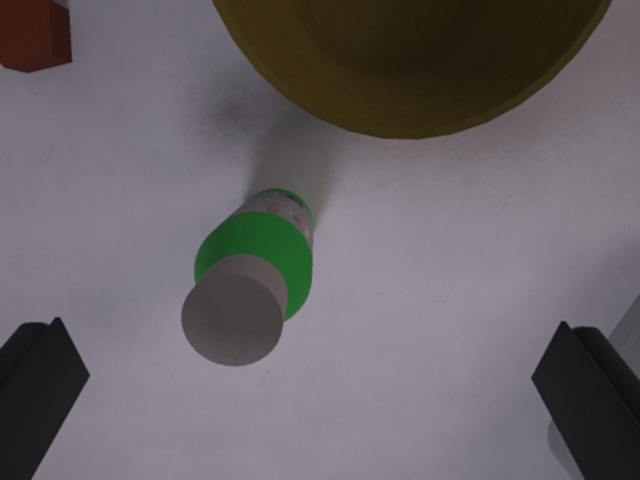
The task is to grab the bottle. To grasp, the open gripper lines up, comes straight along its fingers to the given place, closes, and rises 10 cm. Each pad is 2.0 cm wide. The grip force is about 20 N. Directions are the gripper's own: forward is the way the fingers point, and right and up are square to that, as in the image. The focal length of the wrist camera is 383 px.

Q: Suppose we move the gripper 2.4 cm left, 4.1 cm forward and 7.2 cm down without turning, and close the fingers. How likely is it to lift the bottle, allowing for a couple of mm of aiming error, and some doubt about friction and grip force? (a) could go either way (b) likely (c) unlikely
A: c

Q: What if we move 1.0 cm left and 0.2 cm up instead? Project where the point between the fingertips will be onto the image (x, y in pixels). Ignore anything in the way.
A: [271, 341]
